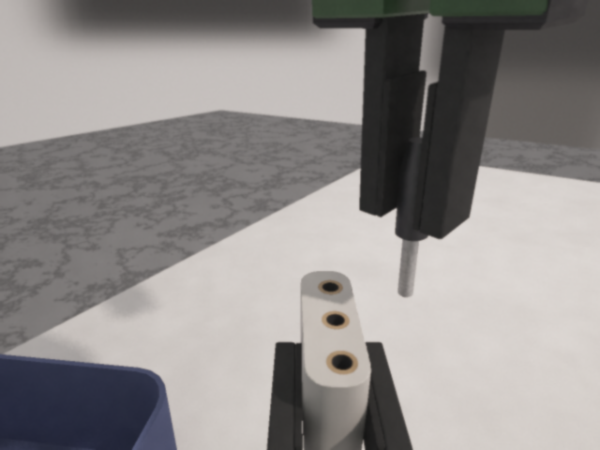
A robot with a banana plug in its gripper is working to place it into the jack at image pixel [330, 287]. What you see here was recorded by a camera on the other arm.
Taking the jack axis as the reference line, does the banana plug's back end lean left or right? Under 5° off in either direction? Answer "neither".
neither
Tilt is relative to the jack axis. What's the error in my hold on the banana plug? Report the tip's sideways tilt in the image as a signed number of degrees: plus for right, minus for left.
2°
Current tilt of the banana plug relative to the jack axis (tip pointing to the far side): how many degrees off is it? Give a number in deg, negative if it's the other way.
1
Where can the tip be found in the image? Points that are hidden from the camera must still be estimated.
[405, 294]
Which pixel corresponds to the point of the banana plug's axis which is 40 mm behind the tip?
[420, 142]
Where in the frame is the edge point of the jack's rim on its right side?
[338, 288]
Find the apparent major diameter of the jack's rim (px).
17 px
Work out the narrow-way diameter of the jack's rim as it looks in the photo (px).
10 px
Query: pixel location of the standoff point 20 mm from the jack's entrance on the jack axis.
[333, 219]
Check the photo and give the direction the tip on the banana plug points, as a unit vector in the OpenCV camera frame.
[0.03, 0.89, 0.45]
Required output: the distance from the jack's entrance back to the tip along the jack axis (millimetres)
0.2 mm
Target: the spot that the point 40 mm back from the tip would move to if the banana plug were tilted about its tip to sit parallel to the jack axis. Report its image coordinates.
[427, 142]
